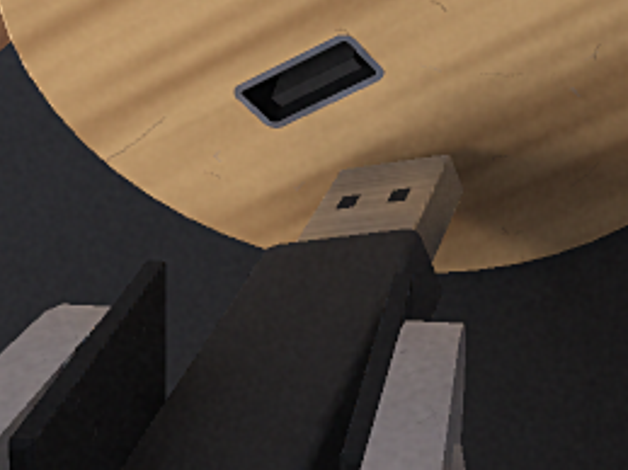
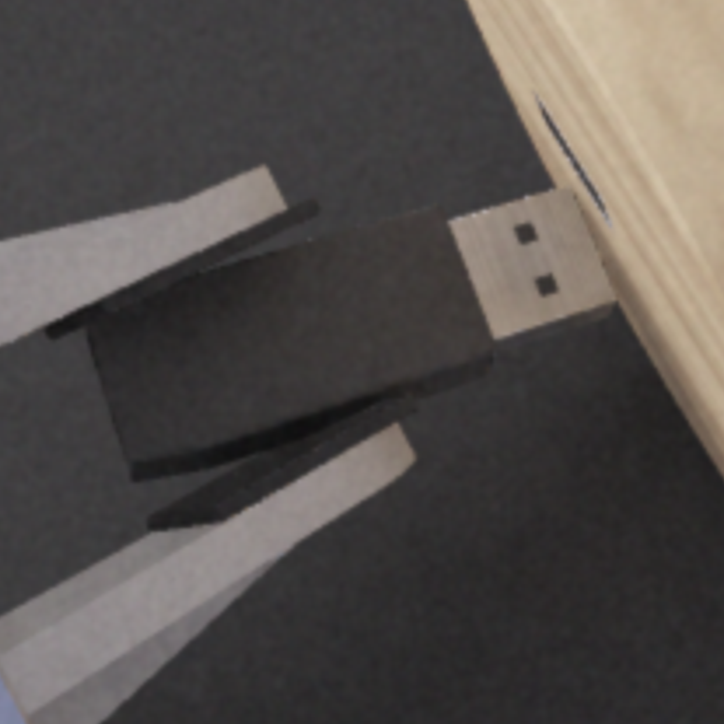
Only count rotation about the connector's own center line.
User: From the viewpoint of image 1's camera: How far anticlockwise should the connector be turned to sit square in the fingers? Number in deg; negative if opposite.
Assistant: -20
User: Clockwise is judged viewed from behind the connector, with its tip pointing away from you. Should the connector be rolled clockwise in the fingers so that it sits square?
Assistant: yes
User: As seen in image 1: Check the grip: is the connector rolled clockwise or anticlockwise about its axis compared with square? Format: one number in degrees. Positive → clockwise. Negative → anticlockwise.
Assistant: -20
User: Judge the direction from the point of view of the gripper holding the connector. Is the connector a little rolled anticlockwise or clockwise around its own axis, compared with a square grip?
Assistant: anticlockwise
